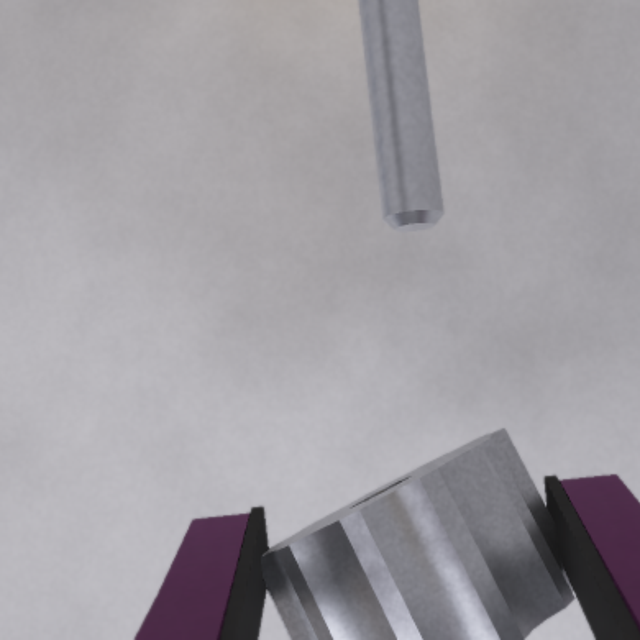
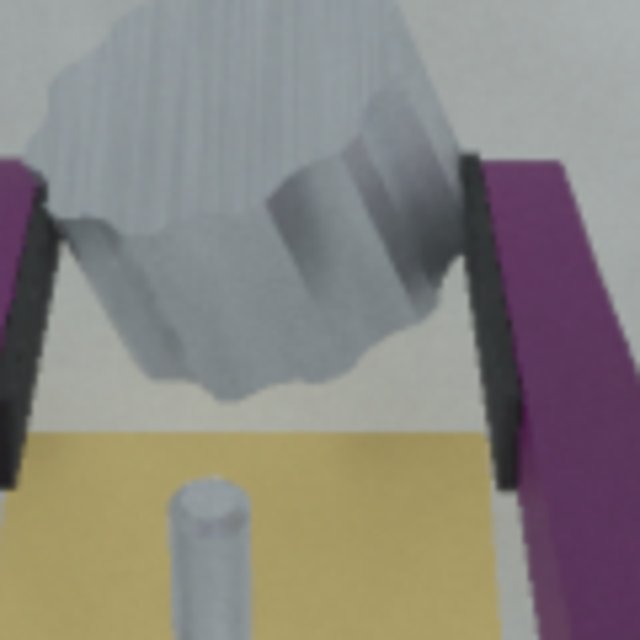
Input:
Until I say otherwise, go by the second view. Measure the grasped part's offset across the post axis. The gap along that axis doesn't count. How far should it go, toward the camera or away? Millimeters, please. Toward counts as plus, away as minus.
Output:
-0.9 mm
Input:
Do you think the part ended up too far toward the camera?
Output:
Yes
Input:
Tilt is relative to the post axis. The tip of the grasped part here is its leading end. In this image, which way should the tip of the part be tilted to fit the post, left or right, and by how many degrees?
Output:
Left, 21 degrees
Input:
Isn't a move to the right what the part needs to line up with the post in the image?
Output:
No
